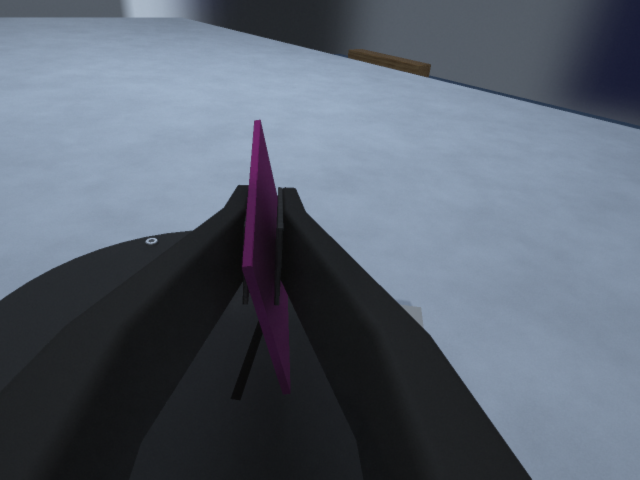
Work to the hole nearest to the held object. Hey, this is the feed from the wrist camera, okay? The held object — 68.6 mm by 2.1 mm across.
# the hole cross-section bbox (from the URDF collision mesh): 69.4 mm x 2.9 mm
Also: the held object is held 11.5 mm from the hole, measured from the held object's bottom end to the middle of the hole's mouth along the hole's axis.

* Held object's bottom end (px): (284, 300)
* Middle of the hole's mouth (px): (263, 319)
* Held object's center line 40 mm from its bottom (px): (259, 202)
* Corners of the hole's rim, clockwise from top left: (278, 263), (285, 264), (240, 400), (230, 398)
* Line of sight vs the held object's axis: 43°
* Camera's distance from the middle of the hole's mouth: 15.9 cm
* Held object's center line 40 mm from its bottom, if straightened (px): (288, 190)
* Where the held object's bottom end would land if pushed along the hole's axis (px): (283, 326)
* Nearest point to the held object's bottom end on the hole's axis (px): (263, 293)
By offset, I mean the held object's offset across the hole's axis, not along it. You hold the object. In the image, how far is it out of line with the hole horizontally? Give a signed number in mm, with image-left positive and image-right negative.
-7.2 mm
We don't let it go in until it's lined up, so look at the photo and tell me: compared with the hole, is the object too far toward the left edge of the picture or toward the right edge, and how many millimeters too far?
Toward the right edge, 7.2 mm
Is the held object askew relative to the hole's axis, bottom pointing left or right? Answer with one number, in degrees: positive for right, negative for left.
11
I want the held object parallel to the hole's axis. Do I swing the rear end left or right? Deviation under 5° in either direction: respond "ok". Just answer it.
Right
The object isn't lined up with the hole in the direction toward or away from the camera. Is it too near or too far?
Too near
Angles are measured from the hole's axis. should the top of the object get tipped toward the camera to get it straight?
no
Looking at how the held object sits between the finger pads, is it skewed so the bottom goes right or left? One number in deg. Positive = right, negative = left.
13
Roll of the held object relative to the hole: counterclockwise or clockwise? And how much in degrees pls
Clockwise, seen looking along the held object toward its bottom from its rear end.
Counterclockwise, 11°
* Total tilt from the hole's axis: 14°
